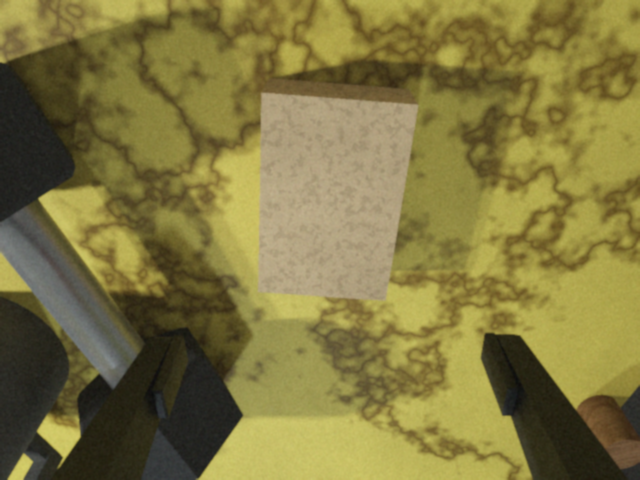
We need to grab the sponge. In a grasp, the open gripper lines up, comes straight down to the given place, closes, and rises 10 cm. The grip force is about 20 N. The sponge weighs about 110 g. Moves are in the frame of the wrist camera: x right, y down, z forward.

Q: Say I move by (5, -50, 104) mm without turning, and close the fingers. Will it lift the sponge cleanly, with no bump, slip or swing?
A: Yes.

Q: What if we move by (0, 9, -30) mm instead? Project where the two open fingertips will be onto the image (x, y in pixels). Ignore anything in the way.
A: (144, 428) and (533, 426)

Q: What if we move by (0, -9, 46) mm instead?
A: (222, 290) and (437, 288)
